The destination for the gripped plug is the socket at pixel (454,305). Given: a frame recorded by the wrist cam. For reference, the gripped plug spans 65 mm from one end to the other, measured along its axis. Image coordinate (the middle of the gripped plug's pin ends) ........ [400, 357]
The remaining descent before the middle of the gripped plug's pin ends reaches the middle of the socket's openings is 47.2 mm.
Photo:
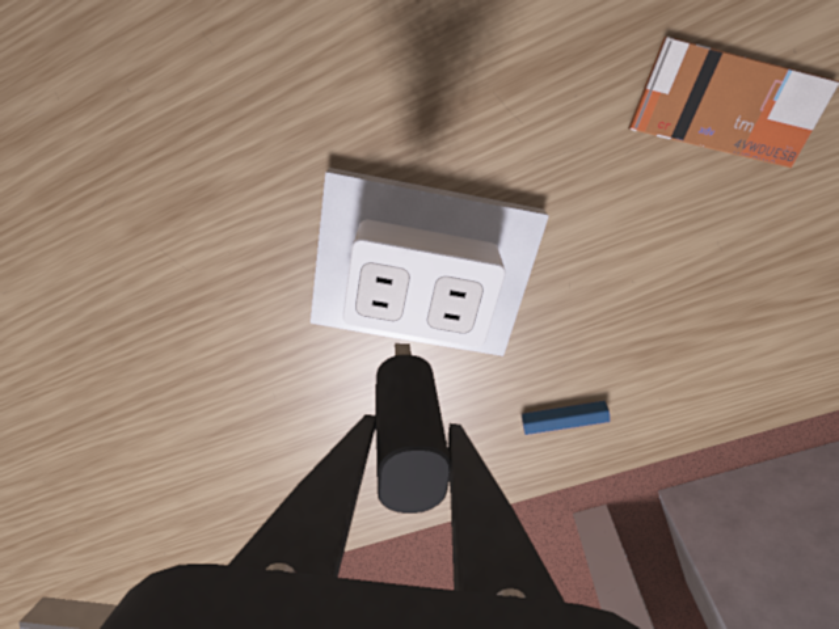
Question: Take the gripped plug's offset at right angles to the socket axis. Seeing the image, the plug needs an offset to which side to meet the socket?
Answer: The right
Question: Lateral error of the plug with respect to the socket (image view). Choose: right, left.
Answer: Left
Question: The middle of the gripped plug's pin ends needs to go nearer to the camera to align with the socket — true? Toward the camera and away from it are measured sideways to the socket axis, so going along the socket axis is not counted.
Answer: no
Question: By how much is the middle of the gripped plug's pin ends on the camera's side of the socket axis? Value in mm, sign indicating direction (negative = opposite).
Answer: 1
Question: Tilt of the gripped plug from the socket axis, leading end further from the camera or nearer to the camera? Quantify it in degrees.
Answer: 1.3 deg nearer
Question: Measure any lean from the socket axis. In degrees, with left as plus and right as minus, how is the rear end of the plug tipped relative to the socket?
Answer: -6.1°
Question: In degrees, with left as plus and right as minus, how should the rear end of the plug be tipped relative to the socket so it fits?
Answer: +6.1°
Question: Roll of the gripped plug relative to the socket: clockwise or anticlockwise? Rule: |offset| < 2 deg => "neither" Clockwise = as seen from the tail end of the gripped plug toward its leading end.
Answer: anticlockwise
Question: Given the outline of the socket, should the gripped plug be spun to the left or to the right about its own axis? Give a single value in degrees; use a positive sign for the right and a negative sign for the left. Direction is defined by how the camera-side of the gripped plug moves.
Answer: 5.8
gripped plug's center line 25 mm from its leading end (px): [405, 396]
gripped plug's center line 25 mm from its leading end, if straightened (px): [397, 395]
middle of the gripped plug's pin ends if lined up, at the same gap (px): [459, 359]
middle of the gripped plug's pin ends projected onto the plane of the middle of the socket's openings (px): [405, 303]
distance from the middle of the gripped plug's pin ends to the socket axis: 24 mm
